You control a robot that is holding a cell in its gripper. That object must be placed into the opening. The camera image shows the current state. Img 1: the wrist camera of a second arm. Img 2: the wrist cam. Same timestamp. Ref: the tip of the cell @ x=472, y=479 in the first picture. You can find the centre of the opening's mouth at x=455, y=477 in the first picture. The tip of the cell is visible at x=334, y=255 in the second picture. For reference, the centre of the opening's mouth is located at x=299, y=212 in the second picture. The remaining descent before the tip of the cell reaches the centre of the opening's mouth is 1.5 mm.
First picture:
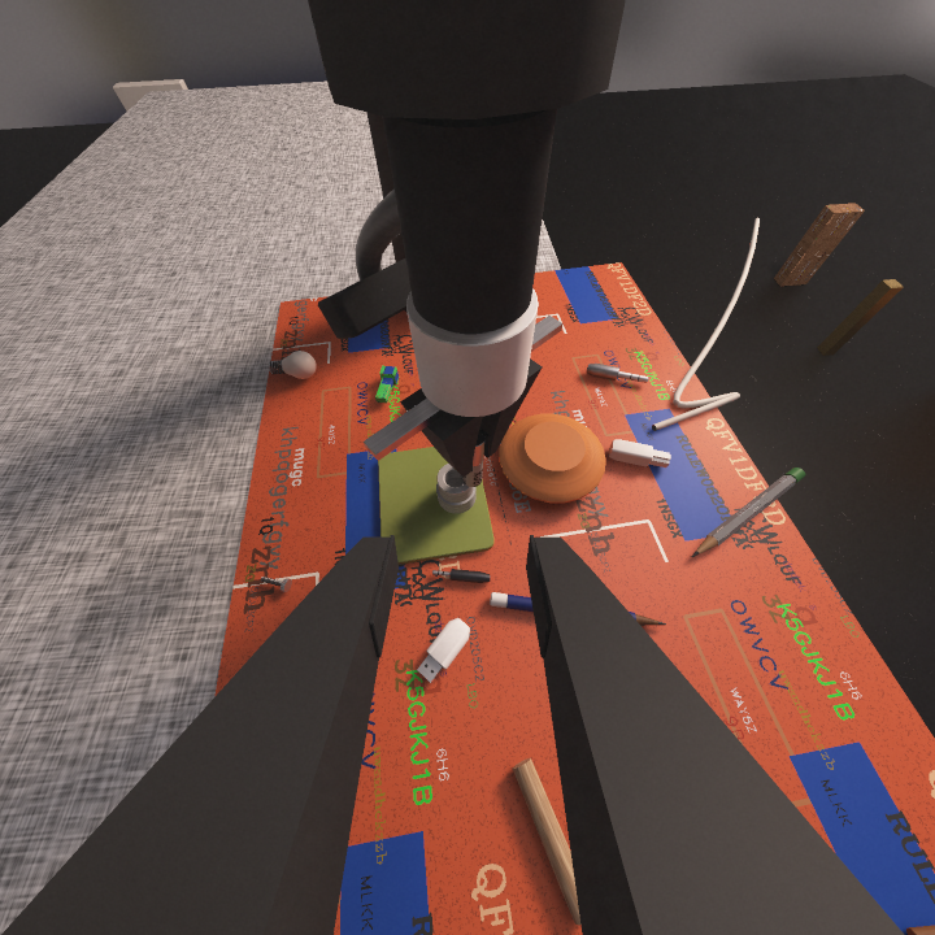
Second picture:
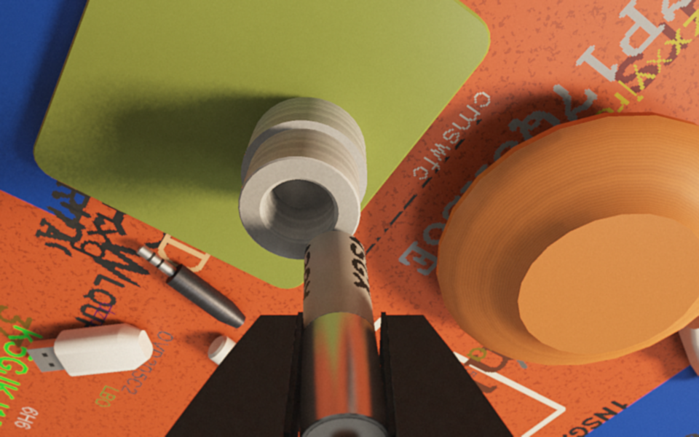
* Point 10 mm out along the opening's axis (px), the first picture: x=454, y=470
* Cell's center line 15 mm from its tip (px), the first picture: x=472, y=468
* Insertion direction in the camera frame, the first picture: [0.02, 0.52, 0.85]
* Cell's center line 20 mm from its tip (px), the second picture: x=337, y=312
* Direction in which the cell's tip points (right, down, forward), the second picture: [-0.06, -0.53, 0.84]
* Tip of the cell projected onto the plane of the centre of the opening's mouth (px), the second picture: x=334, y=251
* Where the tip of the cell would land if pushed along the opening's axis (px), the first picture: x=472, y=480
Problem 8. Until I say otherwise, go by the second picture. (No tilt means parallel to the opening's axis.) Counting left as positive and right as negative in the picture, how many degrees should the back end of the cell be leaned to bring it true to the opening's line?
3°
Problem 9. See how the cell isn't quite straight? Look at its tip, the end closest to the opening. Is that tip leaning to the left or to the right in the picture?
Left
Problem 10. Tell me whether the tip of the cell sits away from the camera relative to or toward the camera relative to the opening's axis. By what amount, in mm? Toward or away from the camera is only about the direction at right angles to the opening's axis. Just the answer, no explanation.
10.1 mm away
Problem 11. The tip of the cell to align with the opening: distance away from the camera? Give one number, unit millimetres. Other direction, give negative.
-10.1
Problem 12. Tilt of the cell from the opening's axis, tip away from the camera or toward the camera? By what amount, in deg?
1° away
